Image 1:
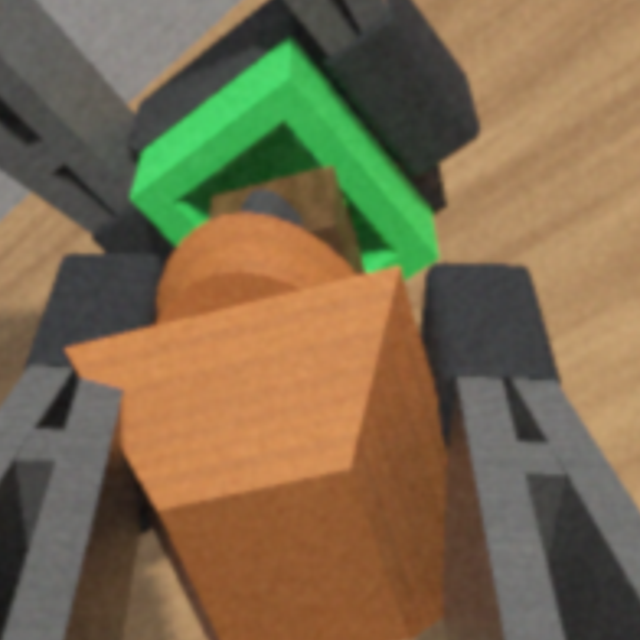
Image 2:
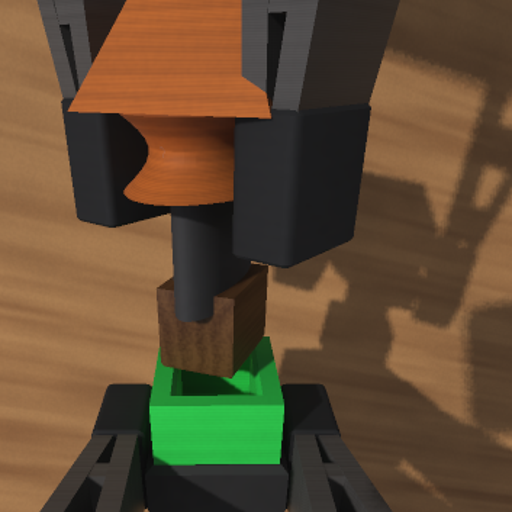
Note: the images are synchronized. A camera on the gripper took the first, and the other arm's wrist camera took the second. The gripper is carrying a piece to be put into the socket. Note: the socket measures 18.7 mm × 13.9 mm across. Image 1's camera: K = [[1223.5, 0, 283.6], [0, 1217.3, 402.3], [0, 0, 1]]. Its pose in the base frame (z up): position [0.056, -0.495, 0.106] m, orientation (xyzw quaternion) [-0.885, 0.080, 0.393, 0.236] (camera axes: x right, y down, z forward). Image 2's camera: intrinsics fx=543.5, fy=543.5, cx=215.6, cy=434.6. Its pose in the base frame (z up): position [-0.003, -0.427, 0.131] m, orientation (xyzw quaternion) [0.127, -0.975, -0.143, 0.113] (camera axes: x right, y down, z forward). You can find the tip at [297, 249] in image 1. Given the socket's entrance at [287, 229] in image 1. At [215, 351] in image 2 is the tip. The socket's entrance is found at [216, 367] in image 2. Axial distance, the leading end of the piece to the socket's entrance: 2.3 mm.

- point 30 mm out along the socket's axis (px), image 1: [280, 386]
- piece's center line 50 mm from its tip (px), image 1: [289, 568]
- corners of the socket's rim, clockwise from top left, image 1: [183, 204], [282, 130], [388, 253], [290, 318]
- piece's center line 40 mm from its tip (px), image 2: [215, 94]
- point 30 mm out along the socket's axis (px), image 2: [215, 190]
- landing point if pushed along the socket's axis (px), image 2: [215, 363]
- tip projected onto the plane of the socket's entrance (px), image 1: [297, 239]

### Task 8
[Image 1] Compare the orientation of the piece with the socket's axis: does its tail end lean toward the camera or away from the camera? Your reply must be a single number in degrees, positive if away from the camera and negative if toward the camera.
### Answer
0

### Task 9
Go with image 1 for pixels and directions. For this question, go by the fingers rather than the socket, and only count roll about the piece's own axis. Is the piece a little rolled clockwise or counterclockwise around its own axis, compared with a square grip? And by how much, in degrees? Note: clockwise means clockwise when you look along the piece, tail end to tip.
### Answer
counterclockwise, 18 degrees

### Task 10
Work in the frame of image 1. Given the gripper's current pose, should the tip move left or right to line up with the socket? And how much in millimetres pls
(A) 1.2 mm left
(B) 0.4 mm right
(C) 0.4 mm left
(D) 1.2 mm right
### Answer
A

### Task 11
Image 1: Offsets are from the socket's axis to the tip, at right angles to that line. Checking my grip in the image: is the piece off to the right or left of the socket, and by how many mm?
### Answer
Right, 1.2 mm

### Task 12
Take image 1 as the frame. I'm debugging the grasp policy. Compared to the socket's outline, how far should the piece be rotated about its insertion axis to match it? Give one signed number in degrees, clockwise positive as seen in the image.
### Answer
-22°

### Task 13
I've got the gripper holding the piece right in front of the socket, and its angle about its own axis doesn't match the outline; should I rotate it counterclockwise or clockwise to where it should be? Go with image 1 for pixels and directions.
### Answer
Rotate it 22° counterclockwise.

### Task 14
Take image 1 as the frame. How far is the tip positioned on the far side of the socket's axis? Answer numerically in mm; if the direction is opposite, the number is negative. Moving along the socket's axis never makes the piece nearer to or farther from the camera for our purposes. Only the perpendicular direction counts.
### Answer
1.3

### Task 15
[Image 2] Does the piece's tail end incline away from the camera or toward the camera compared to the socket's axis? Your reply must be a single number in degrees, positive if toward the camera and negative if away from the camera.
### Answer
0
